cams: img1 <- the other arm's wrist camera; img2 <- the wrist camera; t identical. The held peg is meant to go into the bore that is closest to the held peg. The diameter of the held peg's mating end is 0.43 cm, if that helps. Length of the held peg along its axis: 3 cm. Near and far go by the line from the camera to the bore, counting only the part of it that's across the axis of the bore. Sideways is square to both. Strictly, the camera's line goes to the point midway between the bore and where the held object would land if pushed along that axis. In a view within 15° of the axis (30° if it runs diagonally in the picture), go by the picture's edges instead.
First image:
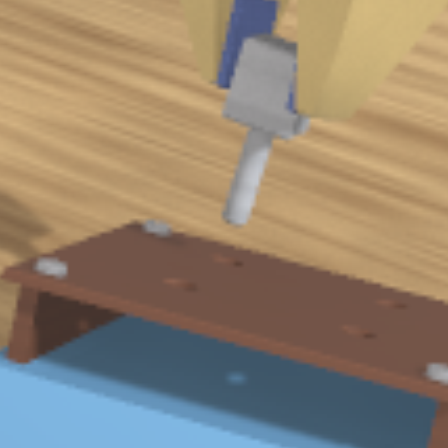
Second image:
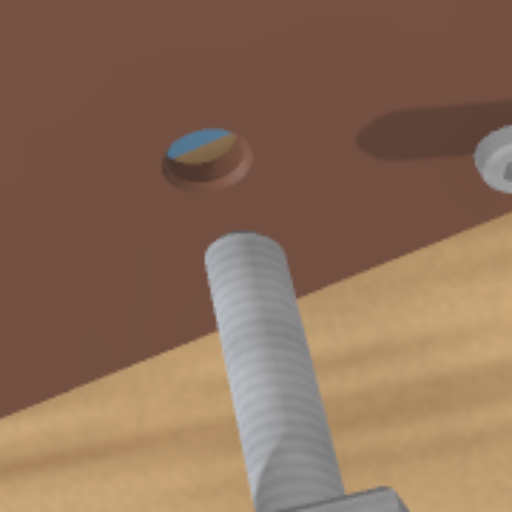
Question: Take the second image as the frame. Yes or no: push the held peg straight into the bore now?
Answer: No. Tilt the held peg's back end 7° right, pivoting on its tip. Move the held peg 0.7 mm to the far side. Then push it straight in.
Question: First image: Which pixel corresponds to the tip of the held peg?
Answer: (233, 223)
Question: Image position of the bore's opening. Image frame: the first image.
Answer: (228, 260)
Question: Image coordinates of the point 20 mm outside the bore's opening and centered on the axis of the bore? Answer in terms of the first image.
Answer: (253, 141)
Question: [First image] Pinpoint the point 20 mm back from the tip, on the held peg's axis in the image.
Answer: (269, 107)
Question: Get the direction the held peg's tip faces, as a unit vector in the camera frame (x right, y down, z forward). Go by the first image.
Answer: [-0.29, 0.94, 0.19]
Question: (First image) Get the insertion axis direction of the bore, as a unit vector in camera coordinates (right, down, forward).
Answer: [-0.21, 0.97, 0.11]
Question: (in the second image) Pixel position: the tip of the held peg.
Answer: (242, 247)
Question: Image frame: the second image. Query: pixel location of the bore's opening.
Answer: (207, 161)
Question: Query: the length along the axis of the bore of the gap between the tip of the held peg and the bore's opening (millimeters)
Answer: 6.3
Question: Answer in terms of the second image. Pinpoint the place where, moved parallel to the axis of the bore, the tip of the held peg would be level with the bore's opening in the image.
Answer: (208, 152)
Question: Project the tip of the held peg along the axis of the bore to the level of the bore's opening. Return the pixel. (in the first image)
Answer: (225, 260)
